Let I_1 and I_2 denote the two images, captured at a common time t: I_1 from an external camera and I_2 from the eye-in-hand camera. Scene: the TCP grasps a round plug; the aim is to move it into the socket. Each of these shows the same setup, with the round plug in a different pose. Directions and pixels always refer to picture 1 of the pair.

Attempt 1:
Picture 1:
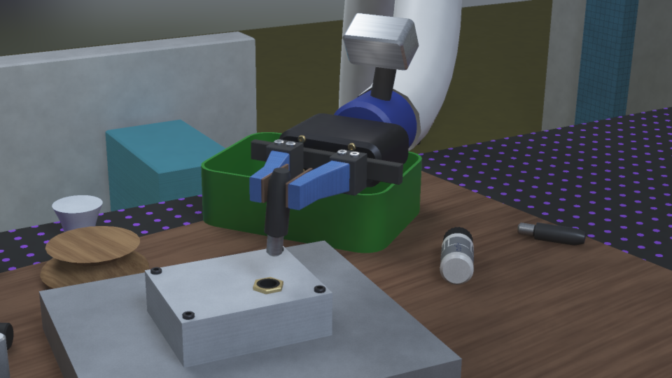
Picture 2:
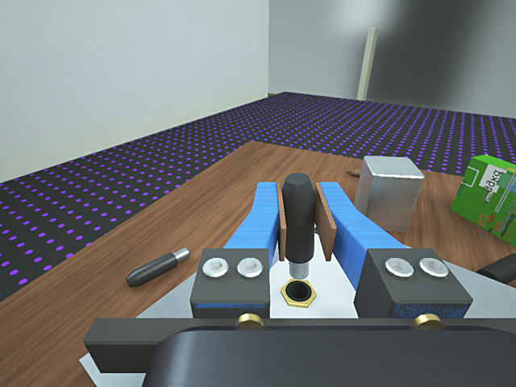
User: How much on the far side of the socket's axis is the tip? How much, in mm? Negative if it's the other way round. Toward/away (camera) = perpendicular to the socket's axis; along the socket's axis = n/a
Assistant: 3.3

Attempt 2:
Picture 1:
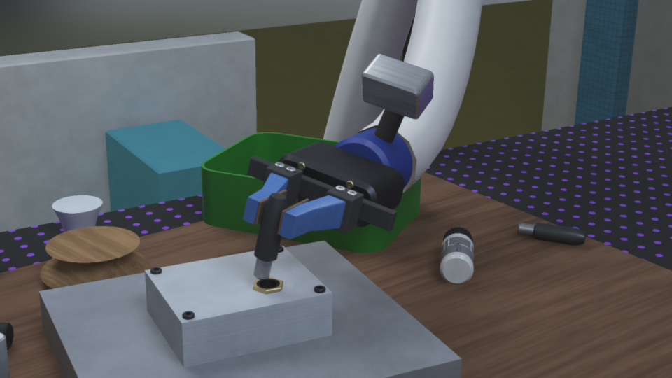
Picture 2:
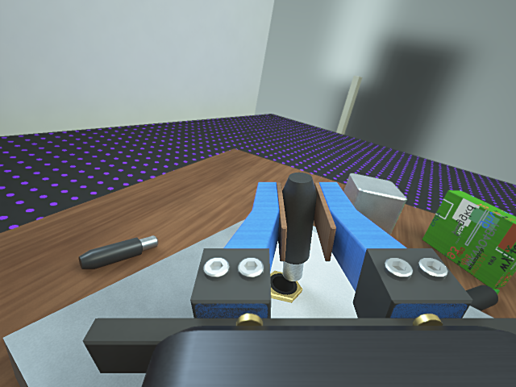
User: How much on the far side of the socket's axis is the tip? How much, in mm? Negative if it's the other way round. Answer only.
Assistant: 0.4

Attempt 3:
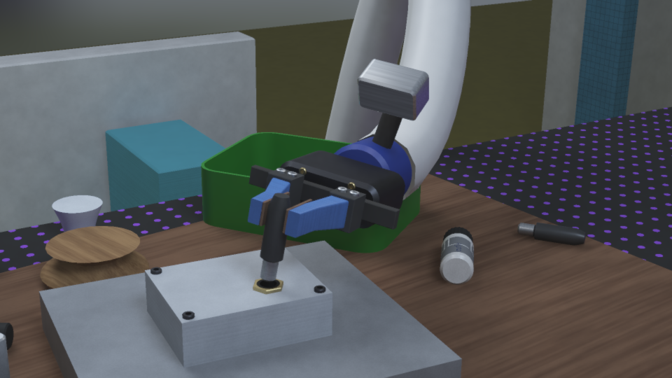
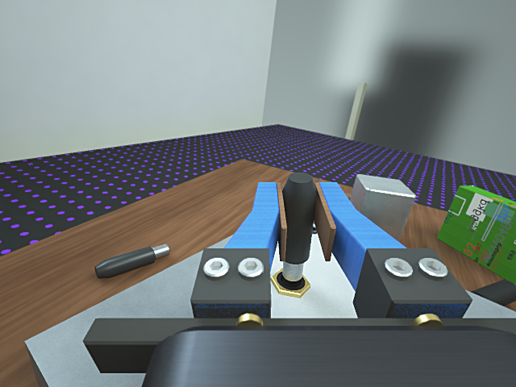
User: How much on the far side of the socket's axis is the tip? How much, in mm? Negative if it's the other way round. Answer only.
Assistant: 0.1

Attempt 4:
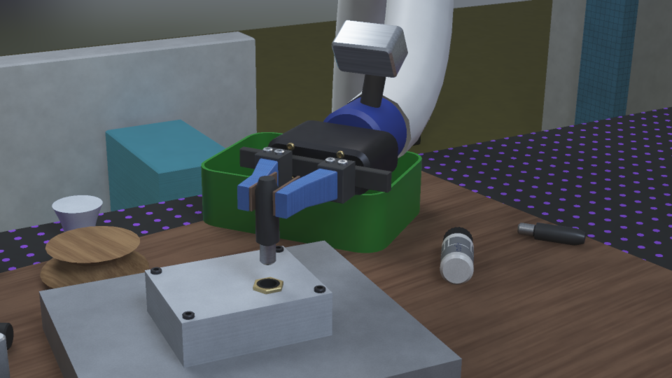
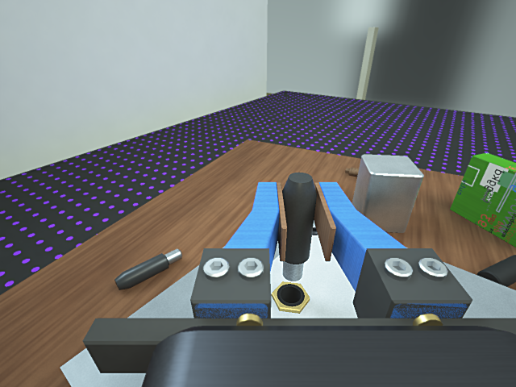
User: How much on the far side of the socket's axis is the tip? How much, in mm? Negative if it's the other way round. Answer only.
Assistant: 0.0
